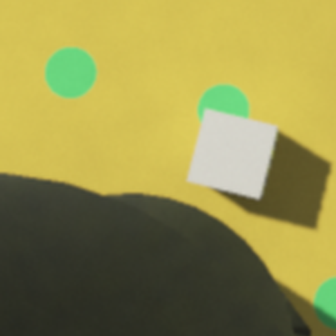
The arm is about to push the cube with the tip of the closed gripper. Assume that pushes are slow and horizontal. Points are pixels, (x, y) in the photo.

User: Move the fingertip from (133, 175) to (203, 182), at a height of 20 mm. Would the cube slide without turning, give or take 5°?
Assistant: No
